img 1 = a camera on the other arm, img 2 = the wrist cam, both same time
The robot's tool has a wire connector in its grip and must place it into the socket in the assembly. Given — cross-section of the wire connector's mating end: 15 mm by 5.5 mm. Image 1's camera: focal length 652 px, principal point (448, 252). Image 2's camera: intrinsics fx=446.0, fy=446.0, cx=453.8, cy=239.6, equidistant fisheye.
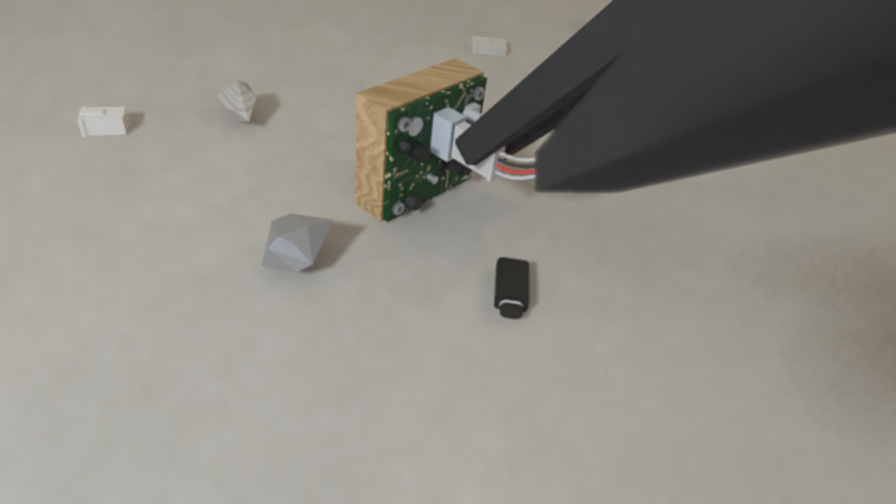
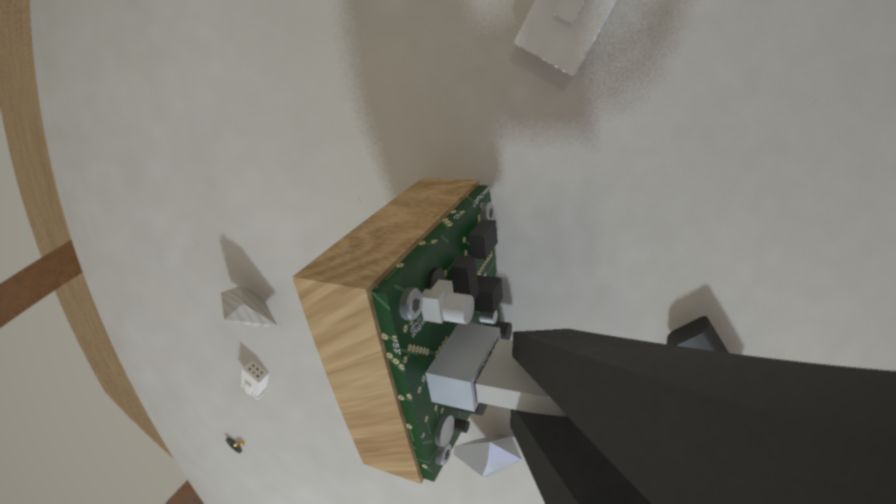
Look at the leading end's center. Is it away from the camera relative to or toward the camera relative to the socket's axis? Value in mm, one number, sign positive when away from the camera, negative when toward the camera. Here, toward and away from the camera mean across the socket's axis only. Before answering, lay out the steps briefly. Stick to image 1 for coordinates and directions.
Image 1: leading end at (457, 138), socket at (456, 139)
Image 2: leading end at (487, 369), socket at (487, 368)
Let g be the gap along the axis, d the offset away from image 1's camera, and s the offset downward in image 1
s ≈ -0.3 mm
In image 1 it looks 0.1 mm out along the axis: 0.84 g + 0.54 d = 0.1
In image 2 it looks 0.1 mm across the axis (down is positive): -0.99 d - 0.14 s = 0.1
Solving: g = 0.2 mm, d = -0.1 mm
Answer: -0.1
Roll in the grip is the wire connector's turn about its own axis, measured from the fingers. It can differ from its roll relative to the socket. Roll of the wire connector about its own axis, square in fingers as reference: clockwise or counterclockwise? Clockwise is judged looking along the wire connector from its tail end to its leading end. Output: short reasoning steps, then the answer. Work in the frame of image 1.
Across its leading end, its midline runs from (454, 154) to (459, 123)
Square in the fingers, that would run from (449, 155) to (464, 122)
So it's rolled about 26° counterclockwise
Answer: counterclockwise
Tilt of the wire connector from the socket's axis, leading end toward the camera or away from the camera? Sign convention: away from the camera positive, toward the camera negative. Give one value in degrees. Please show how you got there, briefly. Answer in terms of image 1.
If it were straight, the wire connector would be seen about 57° from end-on
It's seen about 57° from end-on
Its tail end leans 57 - 57 = 0°
Answer: 0
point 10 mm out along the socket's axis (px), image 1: (474, 149)
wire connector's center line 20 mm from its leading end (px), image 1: (493, 159)
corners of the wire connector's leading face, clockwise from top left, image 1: (454, 125), (463, 121), (459, 152), (450, 156)
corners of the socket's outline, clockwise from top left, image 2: (498, 335), (499, 356), (476, 403), (473, 382)
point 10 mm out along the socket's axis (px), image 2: (532, 376)
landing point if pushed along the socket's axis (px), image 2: (487, 368)
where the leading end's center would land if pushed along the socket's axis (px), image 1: (456, 138)
